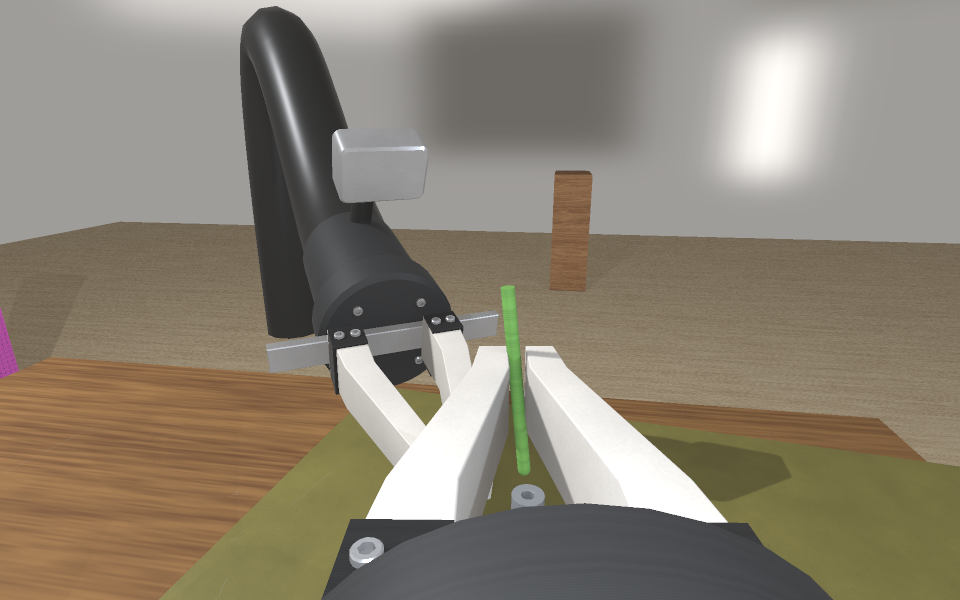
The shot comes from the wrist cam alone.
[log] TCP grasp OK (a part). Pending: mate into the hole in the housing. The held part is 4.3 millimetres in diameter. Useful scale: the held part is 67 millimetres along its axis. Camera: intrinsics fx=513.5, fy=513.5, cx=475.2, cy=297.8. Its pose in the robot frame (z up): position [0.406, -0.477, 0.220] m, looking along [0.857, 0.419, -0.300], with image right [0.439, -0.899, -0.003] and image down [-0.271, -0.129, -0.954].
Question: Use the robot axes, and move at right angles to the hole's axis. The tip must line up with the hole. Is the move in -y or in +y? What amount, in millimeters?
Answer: -y, 0.1 mm
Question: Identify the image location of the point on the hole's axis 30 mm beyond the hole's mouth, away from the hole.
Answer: [530, 420]
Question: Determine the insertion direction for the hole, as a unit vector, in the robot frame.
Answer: [0.00, 0.00, -1.00]
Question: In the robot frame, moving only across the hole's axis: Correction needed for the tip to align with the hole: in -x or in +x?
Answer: +x
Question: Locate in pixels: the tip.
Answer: [524, 474]
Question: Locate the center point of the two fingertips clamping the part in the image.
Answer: [515, 377]
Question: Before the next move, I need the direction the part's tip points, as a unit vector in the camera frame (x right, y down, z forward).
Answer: [0.11, 0.95, 0.30]
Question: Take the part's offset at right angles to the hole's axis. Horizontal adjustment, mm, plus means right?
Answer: 1.4 mm
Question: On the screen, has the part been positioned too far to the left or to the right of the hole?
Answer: It has been positioned too far to the left.
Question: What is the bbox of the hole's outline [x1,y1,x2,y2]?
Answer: [521, 490, 534, 499]
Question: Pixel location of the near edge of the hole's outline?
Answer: [527, 499]
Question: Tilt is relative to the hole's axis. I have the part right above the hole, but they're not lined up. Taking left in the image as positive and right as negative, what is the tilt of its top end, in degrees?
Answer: 6°
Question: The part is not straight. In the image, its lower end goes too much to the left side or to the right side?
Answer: right
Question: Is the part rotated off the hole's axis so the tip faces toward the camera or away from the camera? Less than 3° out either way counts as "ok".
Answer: ok
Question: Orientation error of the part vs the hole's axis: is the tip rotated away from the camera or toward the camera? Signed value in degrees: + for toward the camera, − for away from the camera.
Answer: -1
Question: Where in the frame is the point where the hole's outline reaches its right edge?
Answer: [534, 495]
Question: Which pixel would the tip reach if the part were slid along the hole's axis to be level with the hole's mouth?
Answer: [523, 501]
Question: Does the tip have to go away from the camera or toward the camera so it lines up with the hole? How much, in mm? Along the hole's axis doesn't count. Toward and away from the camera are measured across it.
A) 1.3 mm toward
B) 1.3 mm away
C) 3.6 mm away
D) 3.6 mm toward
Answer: C
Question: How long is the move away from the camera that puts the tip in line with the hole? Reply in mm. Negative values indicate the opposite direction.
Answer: +3.6
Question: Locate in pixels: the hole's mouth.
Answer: [528, 494]
